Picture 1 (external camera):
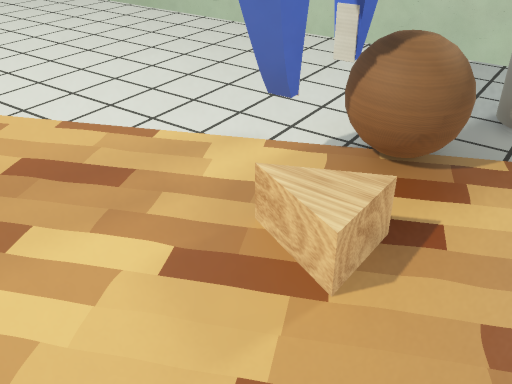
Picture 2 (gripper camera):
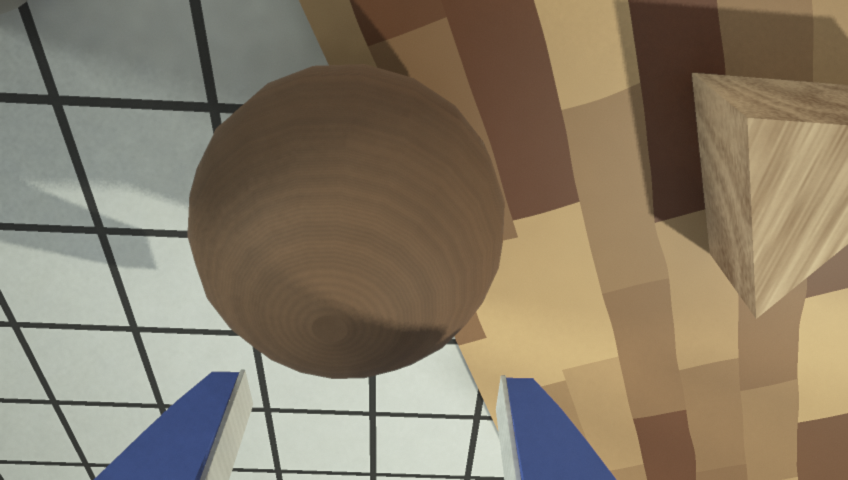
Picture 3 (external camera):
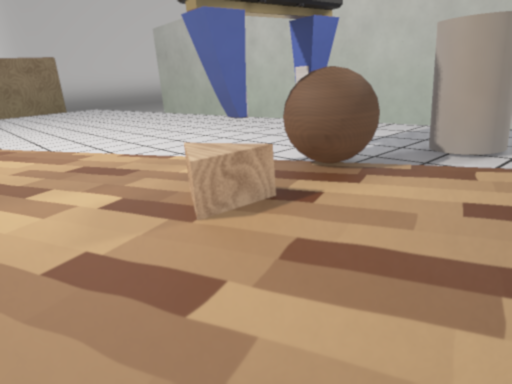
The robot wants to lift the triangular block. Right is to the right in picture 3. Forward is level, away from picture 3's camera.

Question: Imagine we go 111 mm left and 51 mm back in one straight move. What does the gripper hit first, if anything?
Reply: Nothing
